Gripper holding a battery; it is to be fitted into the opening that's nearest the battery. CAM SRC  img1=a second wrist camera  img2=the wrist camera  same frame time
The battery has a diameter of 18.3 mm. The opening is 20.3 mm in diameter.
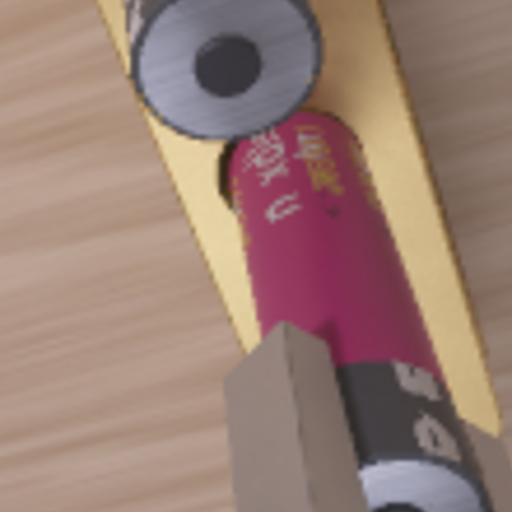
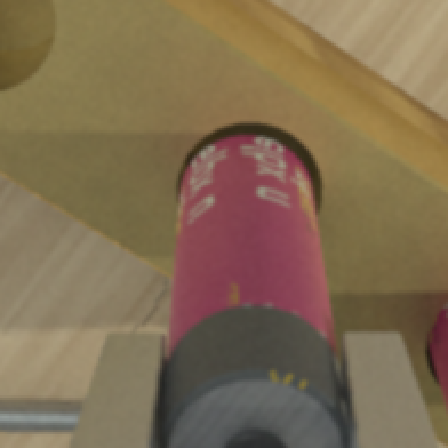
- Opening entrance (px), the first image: [289, 170]
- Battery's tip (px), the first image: [296, 169]
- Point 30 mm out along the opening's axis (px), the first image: [326, 306]
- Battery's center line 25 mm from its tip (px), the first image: [326, 277]
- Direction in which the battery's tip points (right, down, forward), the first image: [0.04, -0.54, 0.84]
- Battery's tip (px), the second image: [246, 197]
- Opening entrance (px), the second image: [249, 191]
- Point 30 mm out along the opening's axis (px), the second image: [251, 284]
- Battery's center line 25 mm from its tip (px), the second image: [248, 274]
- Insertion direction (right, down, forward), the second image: [-0.01, -0.37, 0.93]
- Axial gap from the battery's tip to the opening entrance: 0.2 mm
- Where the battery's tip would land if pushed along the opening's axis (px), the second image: [246, 196]
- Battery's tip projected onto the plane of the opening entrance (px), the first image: [295, 168]

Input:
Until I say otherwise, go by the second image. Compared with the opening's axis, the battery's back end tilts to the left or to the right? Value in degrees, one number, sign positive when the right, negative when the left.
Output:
+1

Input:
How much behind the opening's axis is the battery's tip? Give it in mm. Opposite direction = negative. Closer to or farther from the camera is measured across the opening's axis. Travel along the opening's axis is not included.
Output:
+0.7

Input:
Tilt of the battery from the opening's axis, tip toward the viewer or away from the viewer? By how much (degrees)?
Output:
0 degrees
